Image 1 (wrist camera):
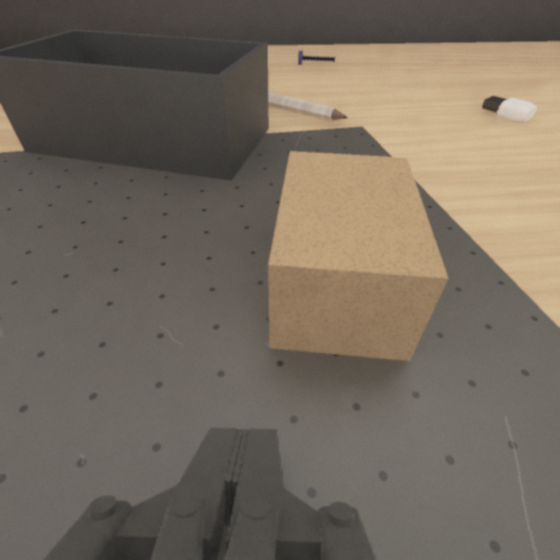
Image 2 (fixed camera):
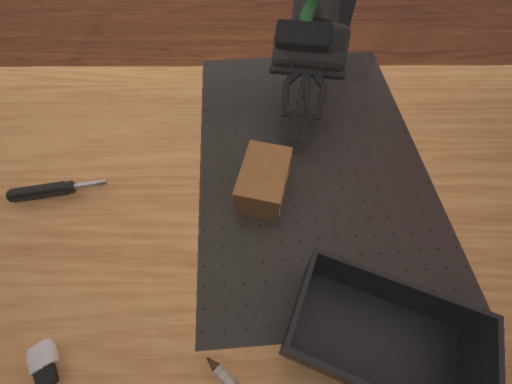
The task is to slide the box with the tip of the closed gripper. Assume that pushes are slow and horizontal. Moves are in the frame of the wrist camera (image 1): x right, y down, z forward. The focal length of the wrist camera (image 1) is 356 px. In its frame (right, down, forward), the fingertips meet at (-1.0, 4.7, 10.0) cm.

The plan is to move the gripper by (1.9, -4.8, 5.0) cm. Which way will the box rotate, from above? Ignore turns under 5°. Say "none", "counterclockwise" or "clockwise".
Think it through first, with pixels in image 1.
The push goes from (243, 447) to (300, 278).
In image 1, it goes mostly up.
The center of mass is at (343, 245). Projected to the push's height, it's at (339, 272).
The push's line passes left of the center of mass.
Pushing up, left of the center of mass, turns it clockwise.
Answer: clockwise

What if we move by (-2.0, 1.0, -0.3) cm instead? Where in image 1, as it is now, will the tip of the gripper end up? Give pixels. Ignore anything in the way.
(167, 487)

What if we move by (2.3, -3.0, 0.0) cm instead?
(326, 341)

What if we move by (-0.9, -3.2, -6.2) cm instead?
(99, 416)
